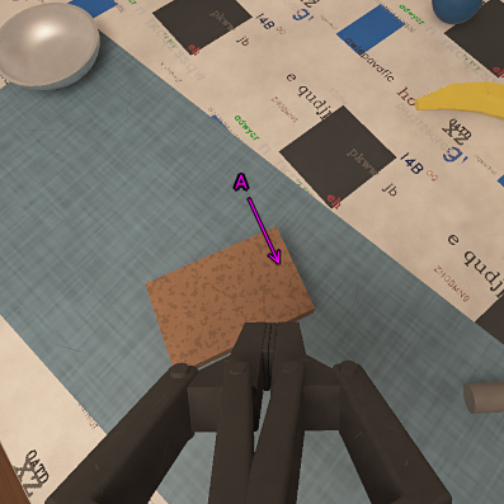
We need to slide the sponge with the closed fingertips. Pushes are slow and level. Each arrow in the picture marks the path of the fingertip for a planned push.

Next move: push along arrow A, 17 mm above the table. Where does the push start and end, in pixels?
From [249, 198] to [278, 262]

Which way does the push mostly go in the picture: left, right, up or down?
down

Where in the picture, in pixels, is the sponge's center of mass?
[232, 298]

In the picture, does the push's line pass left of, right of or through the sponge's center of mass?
Right of it

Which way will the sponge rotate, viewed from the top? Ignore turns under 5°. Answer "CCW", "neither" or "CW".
CW
